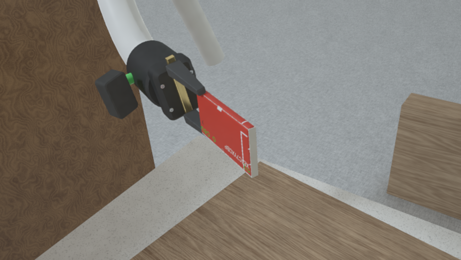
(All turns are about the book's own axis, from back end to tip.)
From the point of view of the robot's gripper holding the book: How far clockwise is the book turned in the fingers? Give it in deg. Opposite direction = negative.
-10
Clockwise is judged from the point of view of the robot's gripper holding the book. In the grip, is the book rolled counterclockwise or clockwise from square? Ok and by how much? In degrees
10° counterclockwise
